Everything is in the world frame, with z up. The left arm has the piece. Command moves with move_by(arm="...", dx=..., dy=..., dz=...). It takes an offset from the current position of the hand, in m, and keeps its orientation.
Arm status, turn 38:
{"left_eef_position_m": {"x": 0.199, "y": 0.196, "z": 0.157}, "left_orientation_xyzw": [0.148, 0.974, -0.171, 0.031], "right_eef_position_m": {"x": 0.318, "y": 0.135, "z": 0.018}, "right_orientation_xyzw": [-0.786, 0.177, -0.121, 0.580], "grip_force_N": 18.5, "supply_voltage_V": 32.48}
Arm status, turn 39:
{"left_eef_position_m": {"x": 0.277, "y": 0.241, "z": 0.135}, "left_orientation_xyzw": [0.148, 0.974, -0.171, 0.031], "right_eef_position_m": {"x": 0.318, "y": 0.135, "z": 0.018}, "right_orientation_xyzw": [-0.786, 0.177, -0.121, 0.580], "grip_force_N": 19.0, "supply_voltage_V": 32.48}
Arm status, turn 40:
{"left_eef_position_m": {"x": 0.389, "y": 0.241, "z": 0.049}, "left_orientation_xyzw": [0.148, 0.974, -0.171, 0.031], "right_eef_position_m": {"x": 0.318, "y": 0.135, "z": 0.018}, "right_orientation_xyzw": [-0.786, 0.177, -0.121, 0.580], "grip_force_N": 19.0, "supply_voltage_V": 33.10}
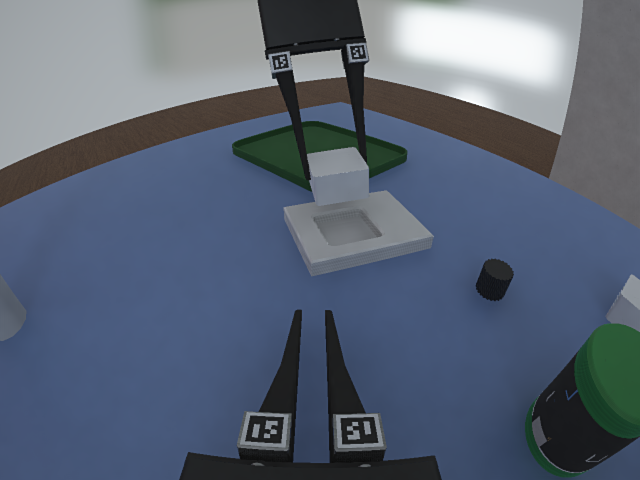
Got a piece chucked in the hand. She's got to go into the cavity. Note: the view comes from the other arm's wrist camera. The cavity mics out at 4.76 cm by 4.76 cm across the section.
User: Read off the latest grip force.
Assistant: 19.0 N
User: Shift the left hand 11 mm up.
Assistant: move_by(arm="left", dx=0.000, dy=0.000, dz=0.011)
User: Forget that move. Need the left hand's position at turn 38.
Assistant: {"x": 0.199, "y": 0.196, "z": 0.157}
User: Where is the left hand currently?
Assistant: {"x": 0.389, "y": 0.241, "z": 0.049}
